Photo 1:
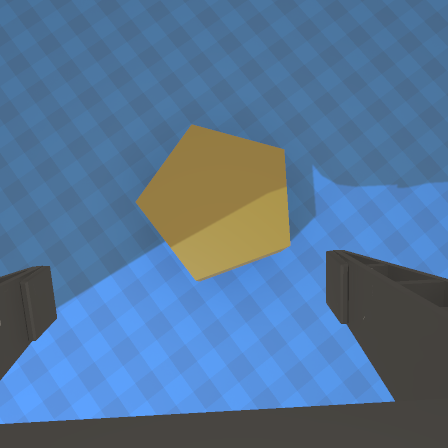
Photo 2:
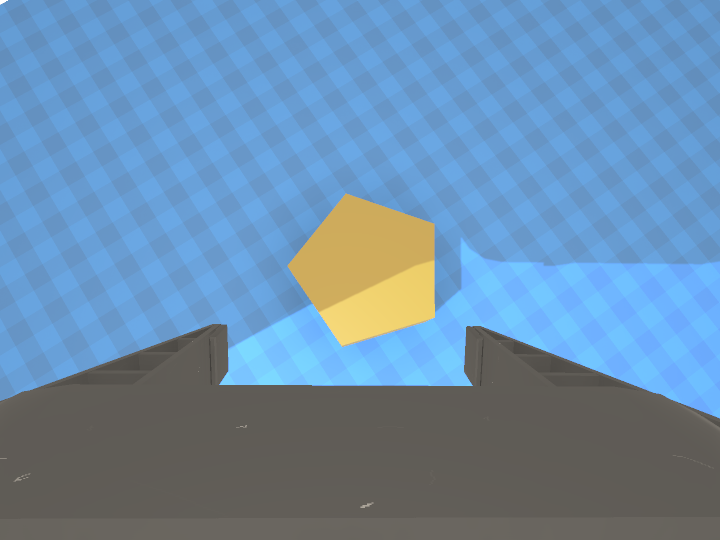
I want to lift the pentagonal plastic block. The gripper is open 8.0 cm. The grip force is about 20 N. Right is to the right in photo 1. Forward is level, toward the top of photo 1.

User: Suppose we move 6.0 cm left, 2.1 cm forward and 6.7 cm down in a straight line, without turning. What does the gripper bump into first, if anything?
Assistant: The pentagonal plastic block
